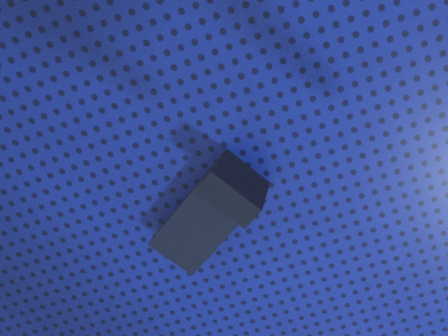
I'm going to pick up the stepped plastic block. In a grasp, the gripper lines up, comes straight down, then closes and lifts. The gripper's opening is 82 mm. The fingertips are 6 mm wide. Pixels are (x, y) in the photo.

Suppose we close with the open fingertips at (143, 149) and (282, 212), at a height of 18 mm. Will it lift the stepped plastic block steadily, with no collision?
Yes
